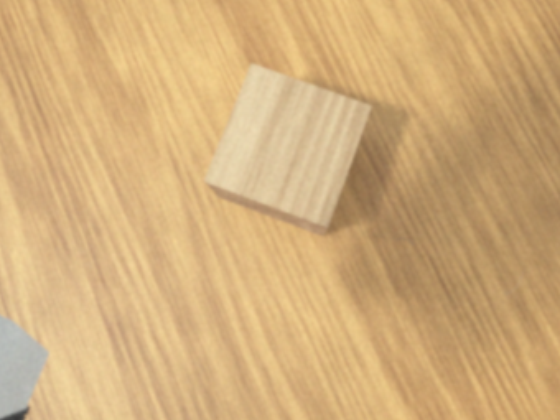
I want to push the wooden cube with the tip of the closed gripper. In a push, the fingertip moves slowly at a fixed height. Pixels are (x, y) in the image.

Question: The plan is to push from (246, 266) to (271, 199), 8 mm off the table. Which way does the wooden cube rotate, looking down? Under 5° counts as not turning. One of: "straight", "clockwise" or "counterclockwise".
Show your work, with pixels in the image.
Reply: In the image, it goes mostly up.
The center of mass is at (289, 155). Projected to the push's height, it's at (289, 161).
The push's line passes through the center of mass.
Pushing up, through the center of mass, slides it with almost no turn.
Answer: straight
